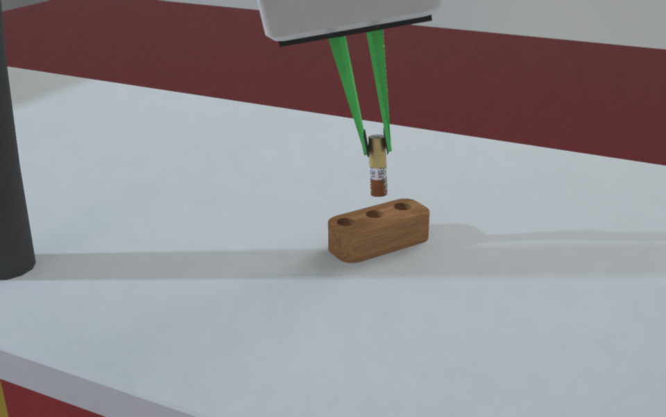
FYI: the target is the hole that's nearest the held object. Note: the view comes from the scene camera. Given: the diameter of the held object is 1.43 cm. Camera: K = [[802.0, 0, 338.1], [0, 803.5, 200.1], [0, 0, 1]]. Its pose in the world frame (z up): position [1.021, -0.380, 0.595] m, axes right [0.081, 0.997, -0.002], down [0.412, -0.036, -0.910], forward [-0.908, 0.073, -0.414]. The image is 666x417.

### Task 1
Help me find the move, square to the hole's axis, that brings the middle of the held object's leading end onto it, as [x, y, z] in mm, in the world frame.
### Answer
[1.5, -3.6, 0.0]
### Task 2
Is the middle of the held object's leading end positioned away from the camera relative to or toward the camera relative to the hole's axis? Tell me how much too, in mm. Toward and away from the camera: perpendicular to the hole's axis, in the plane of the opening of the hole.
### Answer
Away, 2 mm
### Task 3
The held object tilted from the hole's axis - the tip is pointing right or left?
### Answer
Right
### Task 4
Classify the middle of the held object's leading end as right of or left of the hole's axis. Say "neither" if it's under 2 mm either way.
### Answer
Right
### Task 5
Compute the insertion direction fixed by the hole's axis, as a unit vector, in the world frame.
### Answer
[0.00, 0.00, -1.00]
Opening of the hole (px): (374,214)
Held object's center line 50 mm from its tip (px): (376,136)
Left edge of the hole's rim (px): (365,213)
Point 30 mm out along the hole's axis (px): (375,181)
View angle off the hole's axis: 65°
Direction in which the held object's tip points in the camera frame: [0.05, 0.94, 0.32]
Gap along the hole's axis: 17 mm
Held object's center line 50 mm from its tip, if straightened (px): (380,138)
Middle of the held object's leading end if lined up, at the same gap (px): (375,195)
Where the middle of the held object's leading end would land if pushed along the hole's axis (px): (378,213)
